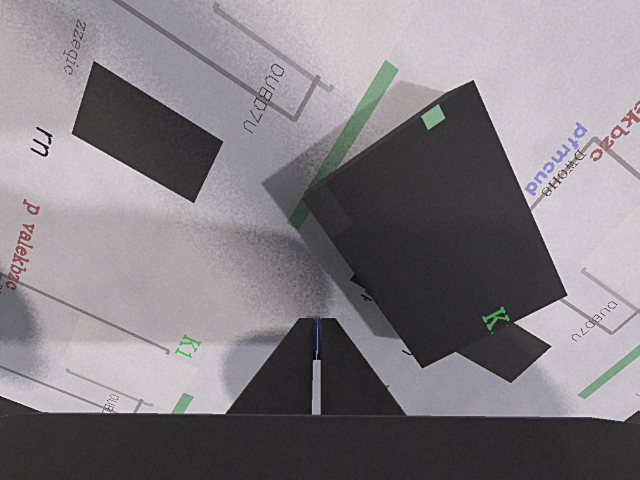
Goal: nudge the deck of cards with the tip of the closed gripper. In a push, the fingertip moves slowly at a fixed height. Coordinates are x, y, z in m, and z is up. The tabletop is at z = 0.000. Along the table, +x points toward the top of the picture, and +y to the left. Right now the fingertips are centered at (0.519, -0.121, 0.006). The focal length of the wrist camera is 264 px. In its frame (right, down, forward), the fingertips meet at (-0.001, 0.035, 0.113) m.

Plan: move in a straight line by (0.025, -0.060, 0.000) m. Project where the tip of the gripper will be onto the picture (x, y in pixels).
(468, 268)

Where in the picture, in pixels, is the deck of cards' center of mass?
(433, 242)

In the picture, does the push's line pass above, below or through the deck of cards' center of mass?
Below it

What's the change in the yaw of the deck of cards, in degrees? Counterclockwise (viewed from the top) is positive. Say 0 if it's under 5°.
44

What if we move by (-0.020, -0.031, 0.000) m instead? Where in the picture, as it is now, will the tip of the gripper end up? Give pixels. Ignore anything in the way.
(385, 358)

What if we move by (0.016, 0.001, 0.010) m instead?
(315, 302)
